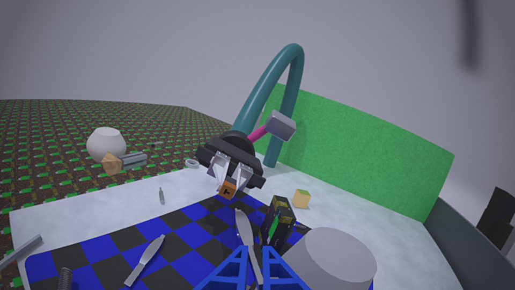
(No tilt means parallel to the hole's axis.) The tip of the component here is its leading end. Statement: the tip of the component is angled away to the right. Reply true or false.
false
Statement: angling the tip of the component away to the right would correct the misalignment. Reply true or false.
true
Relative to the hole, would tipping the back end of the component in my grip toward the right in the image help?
No
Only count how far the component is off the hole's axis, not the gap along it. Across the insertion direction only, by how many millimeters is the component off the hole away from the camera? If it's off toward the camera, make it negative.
+6.8 mm
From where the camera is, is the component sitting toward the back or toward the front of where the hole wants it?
back
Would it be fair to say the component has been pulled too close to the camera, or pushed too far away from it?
pushed
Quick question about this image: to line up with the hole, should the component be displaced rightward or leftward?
It should be displaced leftward.
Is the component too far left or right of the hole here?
right
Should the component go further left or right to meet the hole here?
left
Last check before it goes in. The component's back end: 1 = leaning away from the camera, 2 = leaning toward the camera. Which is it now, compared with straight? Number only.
2
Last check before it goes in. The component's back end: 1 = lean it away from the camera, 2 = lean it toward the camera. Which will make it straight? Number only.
1
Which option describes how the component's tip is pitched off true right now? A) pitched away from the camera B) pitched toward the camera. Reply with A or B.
A
